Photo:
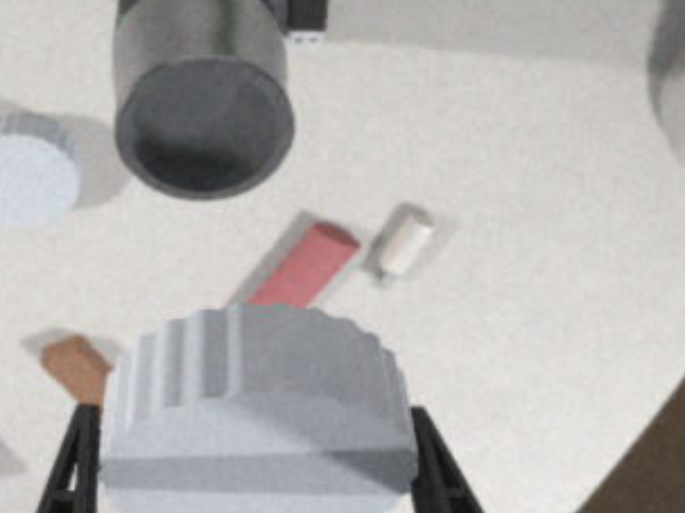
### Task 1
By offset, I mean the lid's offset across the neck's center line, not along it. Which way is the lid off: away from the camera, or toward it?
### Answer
toward
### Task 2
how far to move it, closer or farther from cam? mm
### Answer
farther, 1.4 mm
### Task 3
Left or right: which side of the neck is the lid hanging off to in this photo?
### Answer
right
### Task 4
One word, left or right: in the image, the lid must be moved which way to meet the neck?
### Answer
left
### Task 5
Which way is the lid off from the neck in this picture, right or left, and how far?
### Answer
Right, 6.0 mm
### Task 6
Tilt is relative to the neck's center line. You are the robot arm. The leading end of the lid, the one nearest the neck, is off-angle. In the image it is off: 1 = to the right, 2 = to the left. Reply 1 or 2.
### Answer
1
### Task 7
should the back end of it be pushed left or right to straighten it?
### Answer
right
